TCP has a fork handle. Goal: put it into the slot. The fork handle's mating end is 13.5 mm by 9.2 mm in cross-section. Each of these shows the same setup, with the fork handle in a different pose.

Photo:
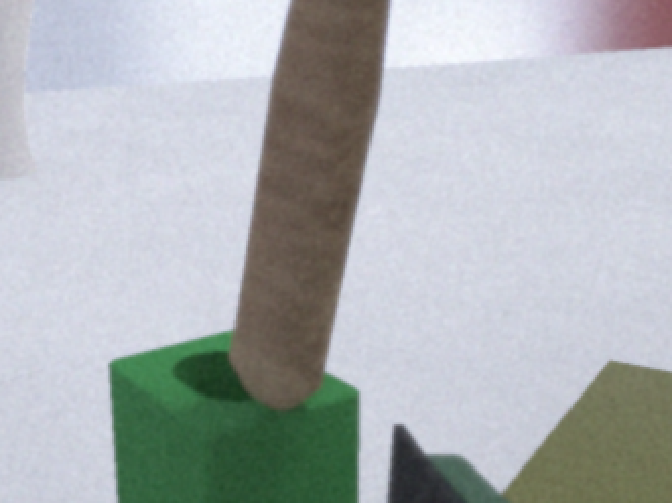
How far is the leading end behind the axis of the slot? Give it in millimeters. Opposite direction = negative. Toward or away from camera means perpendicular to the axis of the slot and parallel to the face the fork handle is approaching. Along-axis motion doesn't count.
-8.2
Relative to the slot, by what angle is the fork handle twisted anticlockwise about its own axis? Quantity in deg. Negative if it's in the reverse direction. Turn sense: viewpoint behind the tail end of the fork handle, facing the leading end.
13
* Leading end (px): (270, 392)
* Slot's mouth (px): (227, 374)

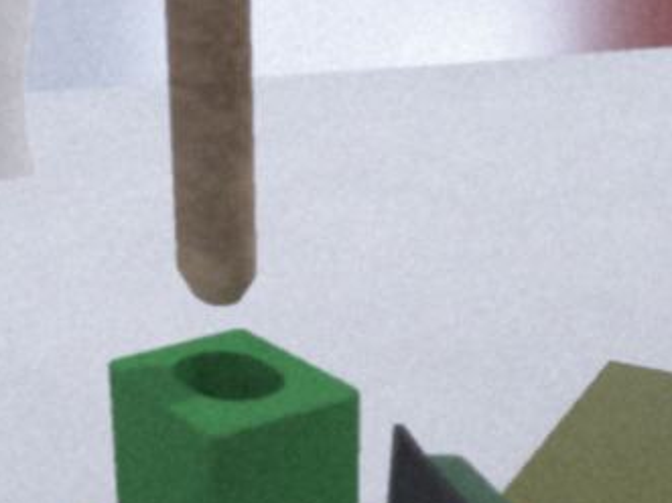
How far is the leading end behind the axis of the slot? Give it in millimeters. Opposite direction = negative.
0.3
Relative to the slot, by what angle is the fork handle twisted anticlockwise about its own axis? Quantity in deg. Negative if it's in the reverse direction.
-2
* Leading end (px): (216, 296)
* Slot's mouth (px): (227, 374)

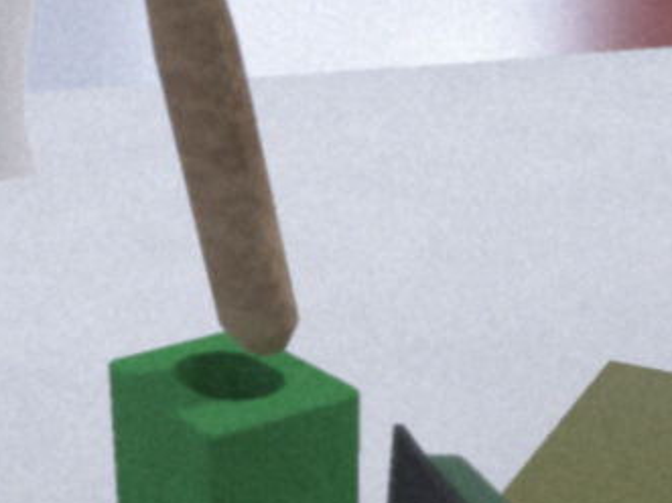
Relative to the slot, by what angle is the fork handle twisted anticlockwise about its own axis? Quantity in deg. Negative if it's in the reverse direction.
0
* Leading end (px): (263, 343)
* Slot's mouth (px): (227, 374)

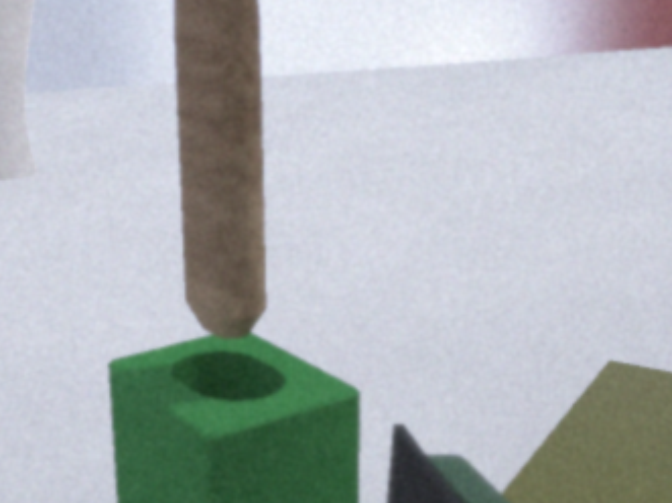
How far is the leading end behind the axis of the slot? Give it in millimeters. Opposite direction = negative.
0.0
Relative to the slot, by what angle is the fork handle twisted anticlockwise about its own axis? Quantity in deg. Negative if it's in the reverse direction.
0
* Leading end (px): (225, 328)
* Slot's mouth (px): (227, 374)

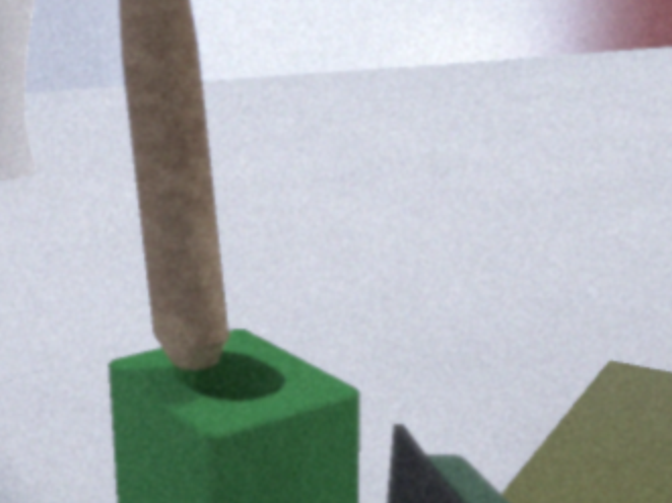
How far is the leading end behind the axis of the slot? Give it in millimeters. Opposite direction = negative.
-2.9
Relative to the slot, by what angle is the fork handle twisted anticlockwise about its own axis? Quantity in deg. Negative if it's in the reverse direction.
-8
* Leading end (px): (193, 361)
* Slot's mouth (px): (227, 374)

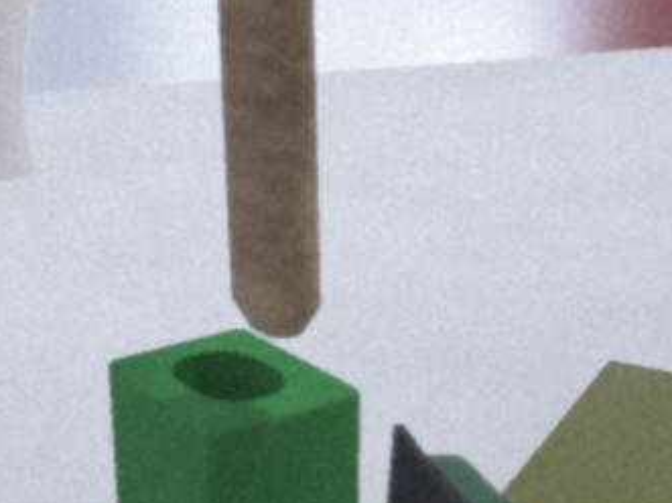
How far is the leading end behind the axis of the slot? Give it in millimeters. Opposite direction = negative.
-9.0
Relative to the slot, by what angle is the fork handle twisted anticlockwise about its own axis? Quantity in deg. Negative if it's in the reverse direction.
0
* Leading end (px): (276, 328)
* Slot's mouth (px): (227, 374)
